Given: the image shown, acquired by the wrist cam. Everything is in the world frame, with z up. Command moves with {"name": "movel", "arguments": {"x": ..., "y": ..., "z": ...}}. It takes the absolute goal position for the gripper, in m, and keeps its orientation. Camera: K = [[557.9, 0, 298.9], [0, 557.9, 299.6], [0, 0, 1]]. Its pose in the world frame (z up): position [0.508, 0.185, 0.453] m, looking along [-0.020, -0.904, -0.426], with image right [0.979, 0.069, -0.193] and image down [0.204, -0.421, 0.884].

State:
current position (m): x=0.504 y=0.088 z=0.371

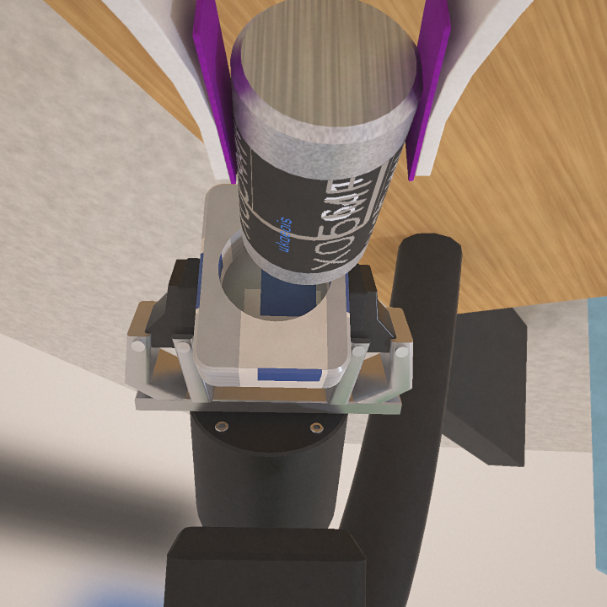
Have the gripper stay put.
{"name": "movel", "arguments": {"x": 0.504, "y": 0.088, "z": 0.371}}
